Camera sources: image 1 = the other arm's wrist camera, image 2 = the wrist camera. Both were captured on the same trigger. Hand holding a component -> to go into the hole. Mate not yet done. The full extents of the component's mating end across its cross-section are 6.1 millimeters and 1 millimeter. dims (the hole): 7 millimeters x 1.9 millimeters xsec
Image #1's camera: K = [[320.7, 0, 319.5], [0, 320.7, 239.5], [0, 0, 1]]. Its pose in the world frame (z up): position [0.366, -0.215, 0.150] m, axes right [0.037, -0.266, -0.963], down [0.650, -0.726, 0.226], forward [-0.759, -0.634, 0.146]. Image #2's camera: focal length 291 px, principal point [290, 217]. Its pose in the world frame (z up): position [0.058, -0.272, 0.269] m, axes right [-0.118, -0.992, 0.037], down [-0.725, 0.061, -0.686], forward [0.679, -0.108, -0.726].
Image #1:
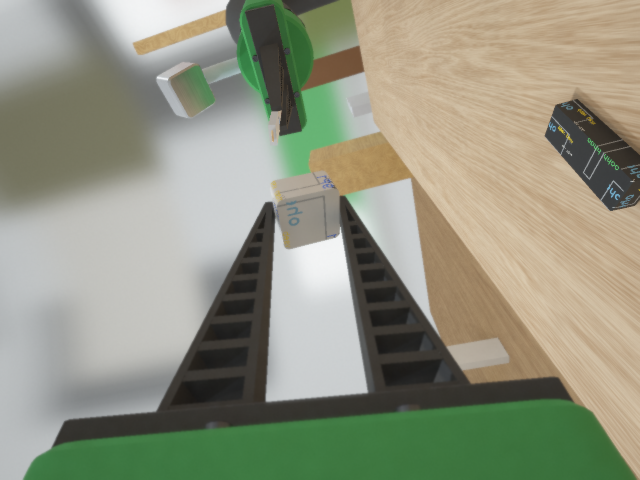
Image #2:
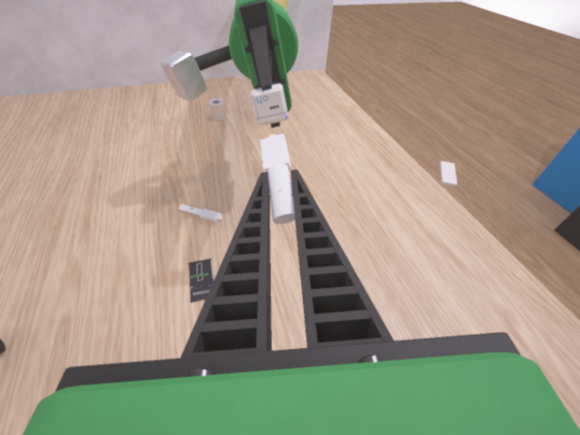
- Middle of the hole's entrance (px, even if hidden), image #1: [302, 204]
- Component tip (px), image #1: [271, 139]
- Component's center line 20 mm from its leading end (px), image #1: [274, 125]
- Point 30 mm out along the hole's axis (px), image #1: [286, 171]
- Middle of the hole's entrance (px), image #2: [274, 107]
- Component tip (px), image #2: [272, 134]
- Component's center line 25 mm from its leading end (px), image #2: [276, 164]
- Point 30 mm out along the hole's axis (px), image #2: [274, 117]
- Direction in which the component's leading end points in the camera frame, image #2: [-0.12, -0.73, 0.67]
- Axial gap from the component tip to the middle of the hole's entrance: 65.5 mm
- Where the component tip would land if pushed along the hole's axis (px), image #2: [272, 107]
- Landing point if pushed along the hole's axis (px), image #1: [301, 201]

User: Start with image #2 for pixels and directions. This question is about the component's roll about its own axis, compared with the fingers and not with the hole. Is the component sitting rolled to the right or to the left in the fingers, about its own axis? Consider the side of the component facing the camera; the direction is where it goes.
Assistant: Left

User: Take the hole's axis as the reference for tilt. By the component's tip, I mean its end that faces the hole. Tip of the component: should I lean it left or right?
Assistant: Right.

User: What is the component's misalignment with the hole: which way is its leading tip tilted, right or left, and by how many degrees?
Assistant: Left, 4 degrees

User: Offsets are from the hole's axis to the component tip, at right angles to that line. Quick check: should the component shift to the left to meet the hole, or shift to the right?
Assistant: It should shift to the right.

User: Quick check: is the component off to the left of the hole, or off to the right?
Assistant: It's off to the left.

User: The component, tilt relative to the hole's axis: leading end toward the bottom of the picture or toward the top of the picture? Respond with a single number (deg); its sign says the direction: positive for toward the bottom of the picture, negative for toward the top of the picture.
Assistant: -15

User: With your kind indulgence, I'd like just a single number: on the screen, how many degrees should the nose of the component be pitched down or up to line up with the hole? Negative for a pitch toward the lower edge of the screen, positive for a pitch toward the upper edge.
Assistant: -15°
